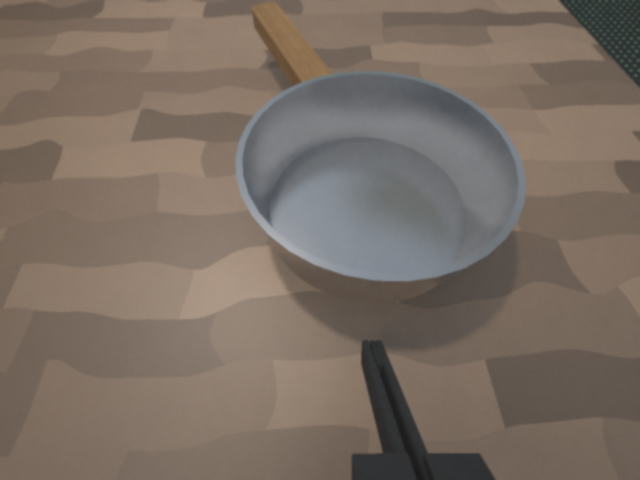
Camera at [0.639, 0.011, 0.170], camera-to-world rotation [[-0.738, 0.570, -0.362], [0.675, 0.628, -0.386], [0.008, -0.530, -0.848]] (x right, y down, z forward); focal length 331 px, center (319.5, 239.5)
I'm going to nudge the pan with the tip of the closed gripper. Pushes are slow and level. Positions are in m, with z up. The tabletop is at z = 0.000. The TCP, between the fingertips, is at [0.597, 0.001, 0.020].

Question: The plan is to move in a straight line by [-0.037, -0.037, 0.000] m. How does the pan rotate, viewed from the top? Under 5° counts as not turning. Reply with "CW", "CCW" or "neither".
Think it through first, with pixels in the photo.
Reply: The push goes from [371, 353] to [368, 250].
In the photo, it goes mostly up.
The center of mass is at [363, 181]. Projected to the push's height, it's at [364, 177].
The push's line passes through the center of mass.
Pushing up, through the center of mass, slides it with almost no turn.
Answer: neither

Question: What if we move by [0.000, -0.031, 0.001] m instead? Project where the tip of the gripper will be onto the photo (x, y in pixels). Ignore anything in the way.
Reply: [324, 303]

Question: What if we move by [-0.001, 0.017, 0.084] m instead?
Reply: [488, 315]
